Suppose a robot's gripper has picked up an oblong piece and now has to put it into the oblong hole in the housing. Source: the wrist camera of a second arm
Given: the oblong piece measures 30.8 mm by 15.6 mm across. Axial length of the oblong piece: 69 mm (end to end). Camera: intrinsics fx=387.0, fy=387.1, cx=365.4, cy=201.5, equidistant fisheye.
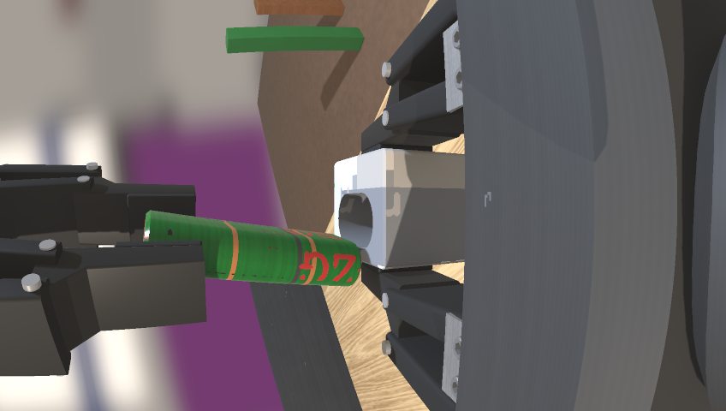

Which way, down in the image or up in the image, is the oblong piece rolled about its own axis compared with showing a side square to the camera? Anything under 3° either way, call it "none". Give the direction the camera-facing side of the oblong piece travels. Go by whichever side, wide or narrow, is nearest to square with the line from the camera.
Down
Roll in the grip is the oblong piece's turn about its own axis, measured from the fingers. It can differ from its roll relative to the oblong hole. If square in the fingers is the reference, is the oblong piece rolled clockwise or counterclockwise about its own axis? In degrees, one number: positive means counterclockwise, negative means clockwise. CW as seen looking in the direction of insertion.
+18
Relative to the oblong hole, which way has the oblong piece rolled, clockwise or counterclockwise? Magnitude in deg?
Clockwise, 6°
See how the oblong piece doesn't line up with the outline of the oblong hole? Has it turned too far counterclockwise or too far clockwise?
clockwise
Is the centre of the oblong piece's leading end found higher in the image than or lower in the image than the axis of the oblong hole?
Lower
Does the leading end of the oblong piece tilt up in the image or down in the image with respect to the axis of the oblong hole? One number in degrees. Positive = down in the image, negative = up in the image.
+7
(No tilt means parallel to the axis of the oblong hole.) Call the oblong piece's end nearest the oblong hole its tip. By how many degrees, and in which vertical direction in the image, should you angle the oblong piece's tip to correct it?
7° up
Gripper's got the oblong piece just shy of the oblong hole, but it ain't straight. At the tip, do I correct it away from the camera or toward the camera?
Toward
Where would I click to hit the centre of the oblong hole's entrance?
(353, 220)
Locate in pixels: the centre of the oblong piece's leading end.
(340, 258)
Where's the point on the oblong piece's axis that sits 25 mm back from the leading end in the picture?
(276, 253)
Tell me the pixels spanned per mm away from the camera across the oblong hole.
1.0
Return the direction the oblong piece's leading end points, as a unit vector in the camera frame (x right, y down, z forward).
[0.83, 0.14, 0.54]
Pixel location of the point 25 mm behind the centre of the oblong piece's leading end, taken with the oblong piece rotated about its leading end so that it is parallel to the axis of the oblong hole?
(272, 261)
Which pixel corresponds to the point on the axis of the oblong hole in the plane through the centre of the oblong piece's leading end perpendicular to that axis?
(339, 220)
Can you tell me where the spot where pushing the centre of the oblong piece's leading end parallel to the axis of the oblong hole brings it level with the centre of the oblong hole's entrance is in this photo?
(354, 258)
